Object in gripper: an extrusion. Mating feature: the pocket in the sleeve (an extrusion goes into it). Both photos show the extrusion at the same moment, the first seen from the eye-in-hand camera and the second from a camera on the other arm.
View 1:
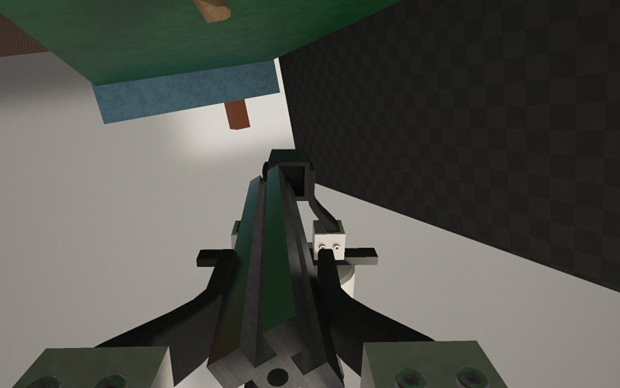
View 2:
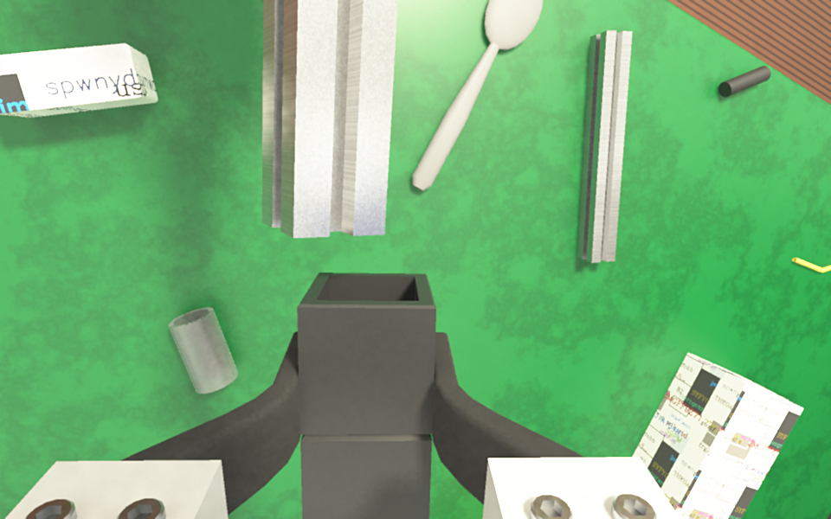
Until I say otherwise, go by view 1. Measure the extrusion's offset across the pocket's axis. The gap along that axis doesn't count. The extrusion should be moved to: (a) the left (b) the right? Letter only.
b

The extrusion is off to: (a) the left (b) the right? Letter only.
a

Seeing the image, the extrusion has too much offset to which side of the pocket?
The left

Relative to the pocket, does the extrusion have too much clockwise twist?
No.

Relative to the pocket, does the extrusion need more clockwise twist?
Yes.

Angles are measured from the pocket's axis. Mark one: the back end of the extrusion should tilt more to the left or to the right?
left

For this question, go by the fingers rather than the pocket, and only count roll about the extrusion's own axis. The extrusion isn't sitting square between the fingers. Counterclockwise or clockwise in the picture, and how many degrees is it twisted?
Counterclockwise, 31°

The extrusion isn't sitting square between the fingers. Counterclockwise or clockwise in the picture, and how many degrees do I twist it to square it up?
Clockwise, 31°
